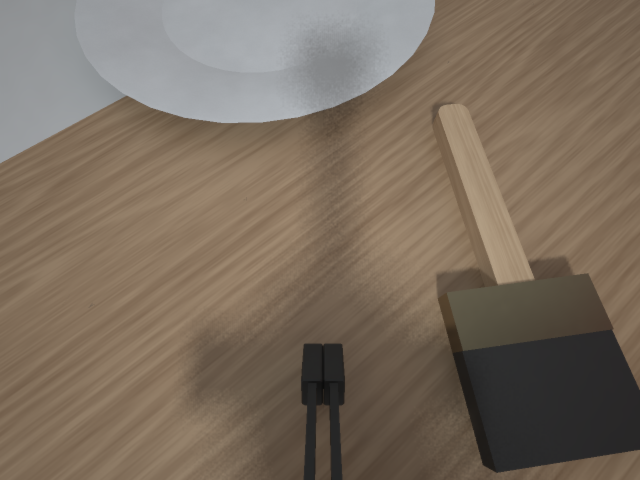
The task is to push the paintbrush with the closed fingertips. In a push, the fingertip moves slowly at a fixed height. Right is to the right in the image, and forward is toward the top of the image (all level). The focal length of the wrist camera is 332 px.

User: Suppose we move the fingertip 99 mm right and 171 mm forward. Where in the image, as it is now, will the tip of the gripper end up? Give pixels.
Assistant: (475, 73)

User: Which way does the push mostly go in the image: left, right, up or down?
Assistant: up

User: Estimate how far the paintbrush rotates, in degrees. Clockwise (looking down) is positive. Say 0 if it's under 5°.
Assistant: 12

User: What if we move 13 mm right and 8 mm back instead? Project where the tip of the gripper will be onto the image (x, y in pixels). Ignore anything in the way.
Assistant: (351, 375)
